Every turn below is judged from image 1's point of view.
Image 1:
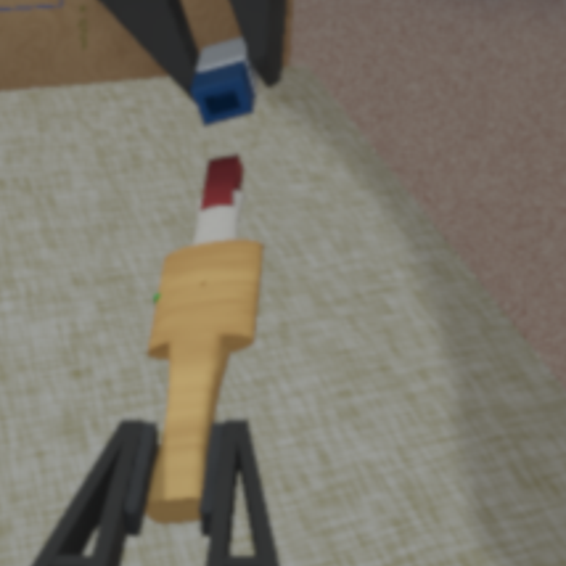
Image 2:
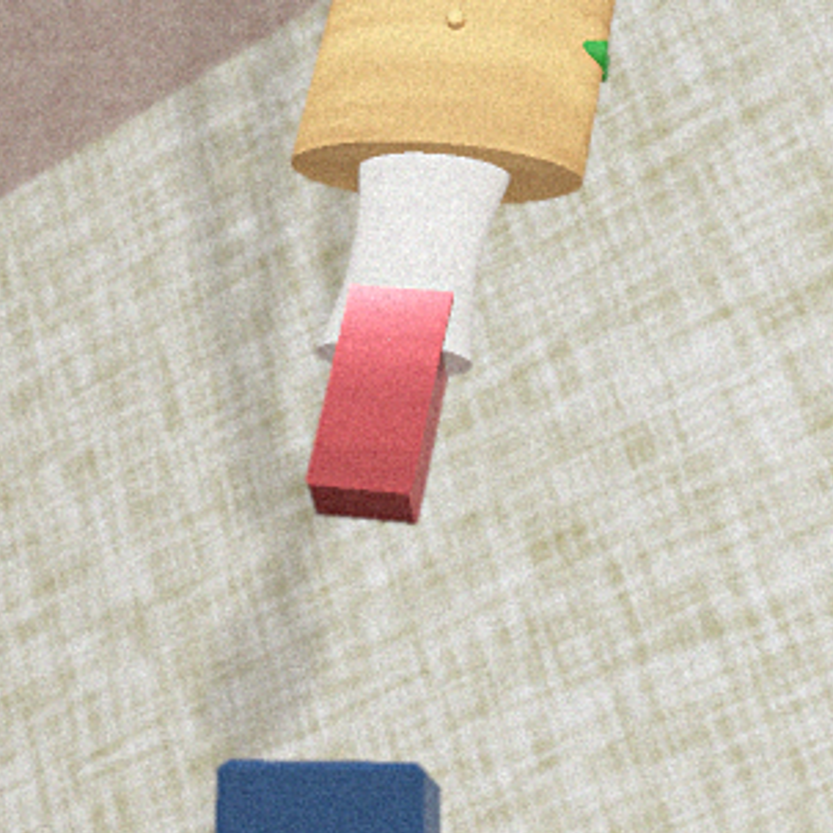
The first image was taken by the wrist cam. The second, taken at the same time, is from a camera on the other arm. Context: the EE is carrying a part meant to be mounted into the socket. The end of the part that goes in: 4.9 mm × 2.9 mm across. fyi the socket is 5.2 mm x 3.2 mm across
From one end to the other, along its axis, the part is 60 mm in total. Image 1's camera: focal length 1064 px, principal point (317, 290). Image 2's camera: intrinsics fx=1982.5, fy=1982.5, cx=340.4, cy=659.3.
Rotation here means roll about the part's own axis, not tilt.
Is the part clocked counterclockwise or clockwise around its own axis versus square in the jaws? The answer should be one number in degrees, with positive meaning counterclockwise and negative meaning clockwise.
15
